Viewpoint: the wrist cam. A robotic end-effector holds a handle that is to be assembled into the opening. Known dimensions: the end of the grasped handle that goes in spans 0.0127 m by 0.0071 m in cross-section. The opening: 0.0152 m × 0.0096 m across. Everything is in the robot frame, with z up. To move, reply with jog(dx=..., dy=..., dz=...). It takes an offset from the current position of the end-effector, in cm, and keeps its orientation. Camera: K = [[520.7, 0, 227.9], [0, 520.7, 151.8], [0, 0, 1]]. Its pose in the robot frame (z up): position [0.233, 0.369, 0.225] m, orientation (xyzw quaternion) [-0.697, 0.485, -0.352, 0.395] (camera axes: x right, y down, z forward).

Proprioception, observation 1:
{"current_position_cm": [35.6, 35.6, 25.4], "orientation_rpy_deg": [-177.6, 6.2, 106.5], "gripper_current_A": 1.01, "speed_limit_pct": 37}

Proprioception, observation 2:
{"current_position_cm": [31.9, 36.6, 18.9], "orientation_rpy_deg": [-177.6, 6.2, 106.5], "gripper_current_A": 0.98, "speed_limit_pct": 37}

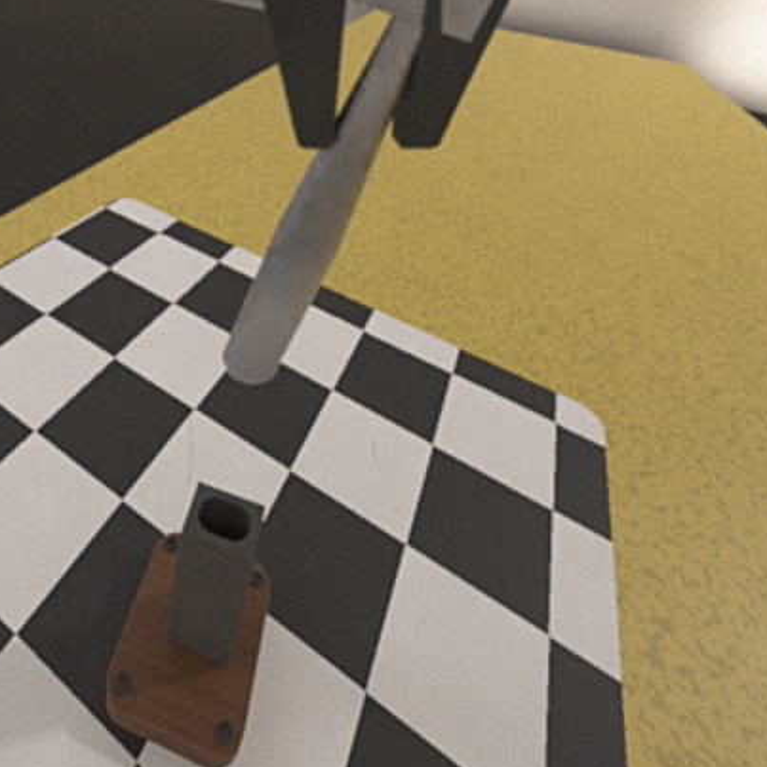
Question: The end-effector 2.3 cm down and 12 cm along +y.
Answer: jog(dx=0.0, dy=12.0, dz=-2.3)
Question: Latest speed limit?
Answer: 37%
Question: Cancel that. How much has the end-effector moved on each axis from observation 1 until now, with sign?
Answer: [-3.7, 1.0, -6.5]
